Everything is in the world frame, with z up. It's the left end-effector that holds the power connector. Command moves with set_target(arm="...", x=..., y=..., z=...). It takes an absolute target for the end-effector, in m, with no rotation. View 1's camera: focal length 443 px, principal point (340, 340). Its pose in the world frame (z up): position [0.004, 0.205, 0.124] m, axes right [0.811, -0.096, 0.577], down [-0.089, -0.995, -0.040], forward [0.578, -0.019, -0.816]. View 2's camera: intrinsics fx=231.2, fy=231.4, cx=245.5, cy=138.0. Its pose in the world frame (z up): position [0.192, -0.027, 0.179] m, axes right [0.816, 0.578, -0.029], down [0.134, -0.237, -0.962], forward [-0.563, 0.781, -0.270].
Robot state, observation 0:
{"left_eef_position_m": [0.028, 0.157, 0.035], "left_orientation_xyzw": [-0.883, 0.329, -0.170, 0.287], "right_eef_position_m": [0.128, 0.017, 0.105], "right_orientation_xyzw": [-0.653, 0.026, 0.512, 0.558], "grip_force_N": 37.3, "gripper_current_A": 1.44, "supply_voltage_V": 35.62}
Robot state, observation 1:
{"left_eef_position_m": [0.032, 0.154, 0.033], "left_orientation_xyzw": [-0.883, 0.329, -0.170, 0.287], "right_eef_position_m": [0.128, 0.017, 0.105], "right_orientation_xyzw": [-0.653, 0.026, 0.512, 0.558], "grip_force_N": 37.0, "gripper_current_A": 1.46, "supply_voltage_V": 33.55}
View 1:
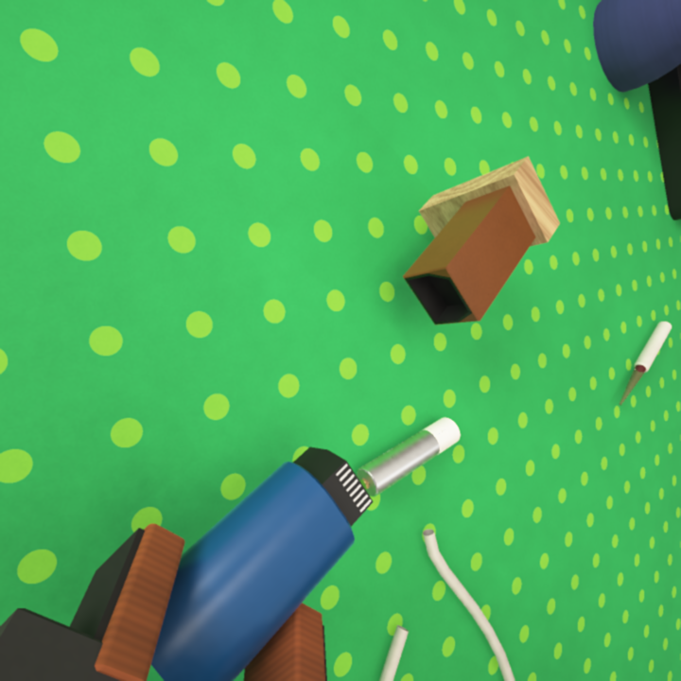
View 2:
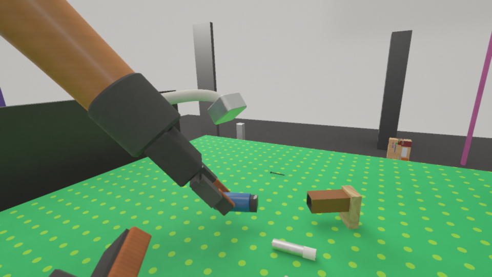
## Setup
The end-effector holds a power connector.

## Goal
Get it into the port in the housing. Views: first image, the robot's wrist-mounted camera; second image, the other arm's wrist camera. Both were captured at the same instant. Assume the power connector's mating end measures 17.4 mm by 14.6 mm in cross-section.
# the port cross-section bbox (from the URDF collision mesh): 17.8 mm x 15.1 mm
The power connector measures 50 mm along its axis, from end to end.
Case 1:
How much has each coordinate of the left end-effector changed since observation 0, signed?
[0.004, -0.003, -0.002]
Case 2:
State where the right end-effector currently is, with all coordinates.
[0.128, 0.017, 0.105]
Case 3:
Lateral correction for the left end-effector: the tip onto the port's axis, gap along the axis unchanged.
set_target(arm="left", x=0.029, y=0.158, z=0.028)
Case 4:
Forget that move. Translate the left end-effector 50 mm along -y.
set_target(arm="left", x=0.032, y=0.104, z=0.033)
